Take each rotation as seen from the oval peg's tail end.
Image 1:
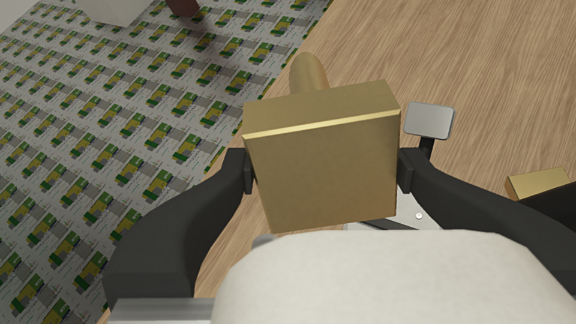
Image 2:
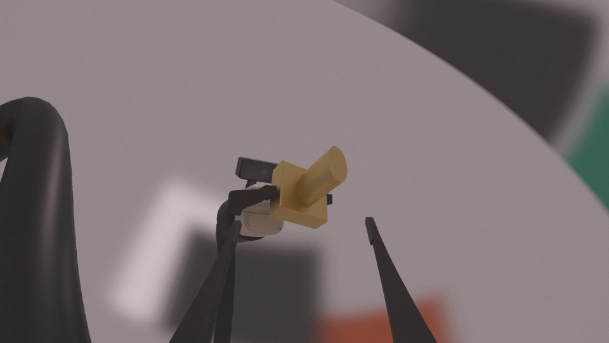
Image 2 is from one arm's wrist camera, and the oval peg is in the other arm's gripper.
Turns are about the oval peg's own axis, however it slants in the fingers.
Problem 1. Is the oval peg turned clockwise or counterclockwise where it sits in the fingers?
Counterclockwise
